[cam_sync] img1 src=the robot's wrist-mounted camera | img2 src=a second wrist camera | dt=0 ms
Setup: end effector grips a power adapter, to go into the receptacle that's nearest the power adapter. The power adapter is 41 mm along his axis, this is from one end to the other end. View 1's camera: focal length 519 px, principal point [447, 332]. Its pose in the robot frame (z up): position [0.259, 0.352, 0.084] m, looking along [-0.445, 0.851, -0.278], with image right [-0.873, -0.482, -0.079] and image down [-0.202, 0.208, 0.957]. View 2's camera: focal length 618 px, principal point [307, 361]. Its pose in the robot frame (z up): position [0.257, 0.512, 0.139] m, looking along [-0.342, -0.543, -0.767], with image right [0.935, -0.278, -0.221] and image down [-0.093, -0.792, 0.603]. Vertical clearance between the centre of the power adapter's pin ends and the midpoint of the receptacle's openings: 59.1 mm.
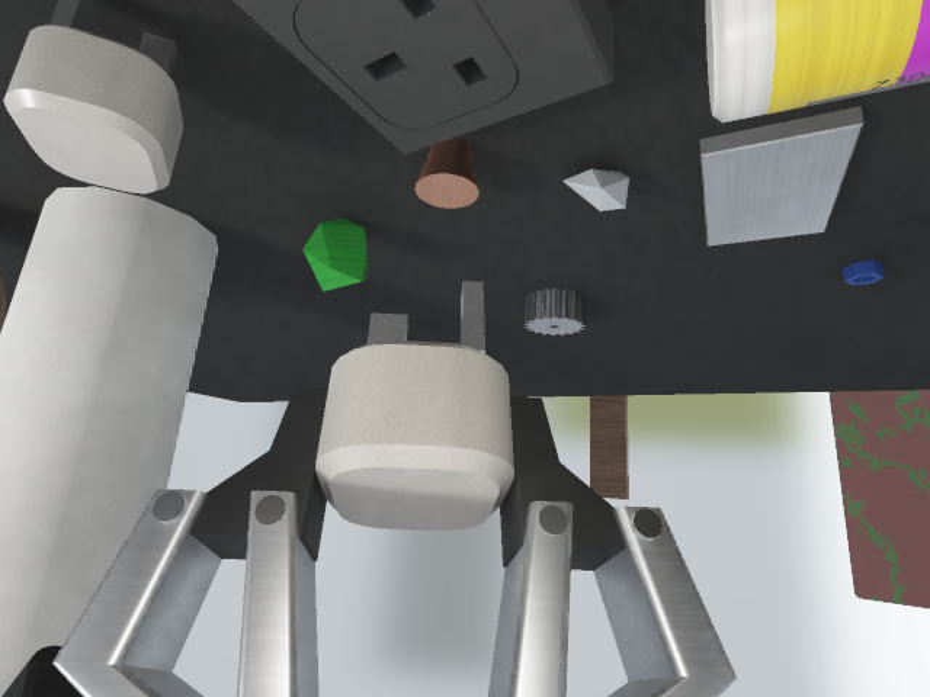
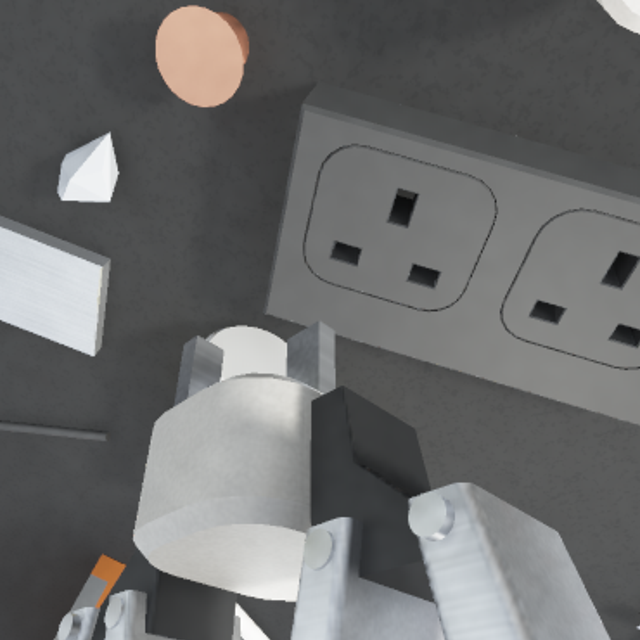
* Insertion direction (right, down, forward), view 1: [0.08, -0.96, 0.28]
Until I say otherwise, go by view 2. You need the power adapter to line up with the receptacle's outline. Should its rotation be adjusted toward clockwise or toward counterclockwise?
It should be adjusted toward counterclockwise.
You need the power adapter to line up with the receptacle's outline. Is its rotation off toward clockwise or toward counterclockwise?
It's off toward clockwise.
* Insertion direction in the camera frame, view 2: [0.22, -0.60, 0.77]
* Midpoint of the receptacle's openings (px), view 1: [410, 56]
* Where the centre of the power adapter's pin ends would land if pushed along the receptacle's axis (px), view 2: [339, 216]
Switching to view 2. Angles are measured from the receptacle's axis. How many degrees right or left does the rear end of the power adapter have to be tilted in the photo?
15° left.
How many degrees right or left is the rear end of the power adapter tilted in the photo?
15° right.
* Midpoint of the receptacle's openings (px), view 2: [394, 234]
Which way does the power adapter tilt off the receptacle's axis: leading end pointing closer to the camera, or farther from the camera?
Closer
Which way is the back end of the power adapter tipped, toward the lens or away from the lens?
Away from the lens
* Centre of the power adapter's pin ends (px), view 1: [423, 319]
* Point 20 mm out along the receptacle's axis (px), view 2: [384, 272]
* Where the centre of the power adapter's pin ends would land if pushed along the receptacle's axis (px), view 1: [445, 98]
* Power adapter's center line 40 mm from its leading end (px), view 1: [414, 499]
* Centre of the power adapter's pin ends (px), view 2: [282, 349]
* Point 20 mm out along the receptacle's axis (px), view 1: [401, 129]
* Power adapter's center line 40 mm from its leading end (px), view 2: [271, 563]
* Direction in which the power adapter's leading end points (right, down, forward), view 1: [0.02, -0.81, 0.58]
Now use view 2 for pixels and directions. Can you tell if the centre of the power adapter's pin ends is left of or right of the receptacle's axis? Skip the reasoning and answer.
Left
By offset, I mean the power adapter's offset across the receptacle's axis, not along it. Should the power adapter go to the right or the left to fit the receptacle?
It should go to the right.
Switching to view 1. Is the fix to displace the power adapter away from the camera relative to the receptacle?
No
